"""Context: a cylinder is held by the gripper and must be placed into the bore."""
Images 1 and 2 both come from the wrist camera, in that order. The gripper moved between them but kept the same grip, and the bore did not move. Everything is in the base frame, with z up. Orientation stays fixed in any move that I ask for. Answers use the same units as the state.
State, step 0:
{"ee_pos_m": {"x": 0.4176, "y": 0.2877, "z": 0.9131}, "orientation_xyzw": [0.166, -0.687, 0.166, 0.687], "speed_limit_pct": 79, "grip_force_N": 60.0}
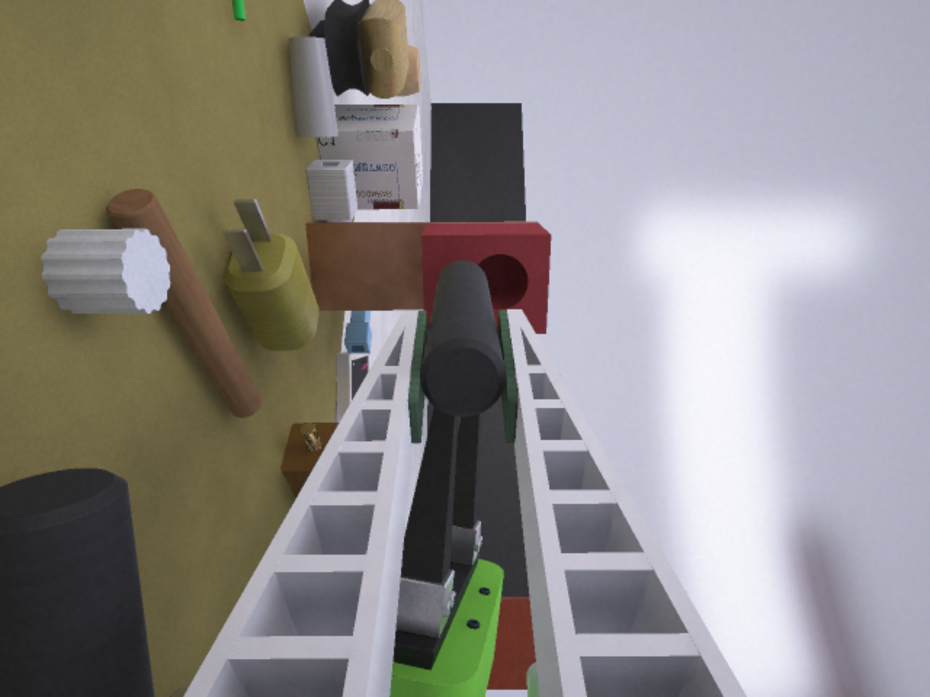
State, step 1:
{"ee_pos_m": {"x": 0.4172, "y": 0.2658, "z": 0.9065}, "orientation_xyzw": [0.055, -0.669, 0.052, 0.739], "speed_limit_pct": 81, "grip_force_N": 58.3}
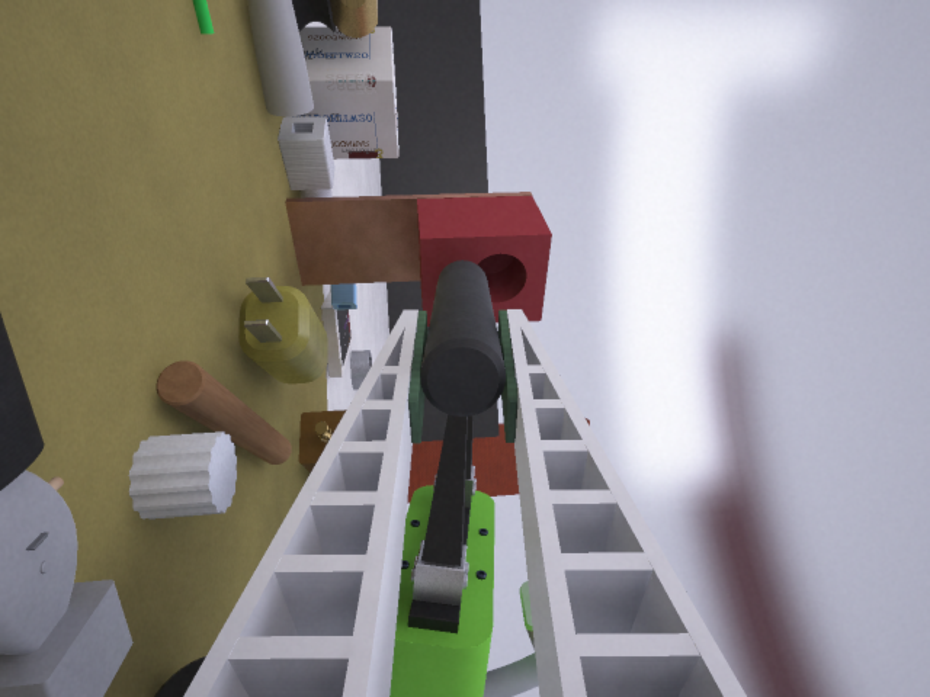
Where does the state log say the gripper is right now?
{"x": 0.4172, "y": 0.2658, "z": 0.9065}
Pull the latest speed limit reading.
81%
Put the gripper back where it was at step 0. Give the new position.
{"x": 0.4176, "y": 0.2877, "z": 0.9131}
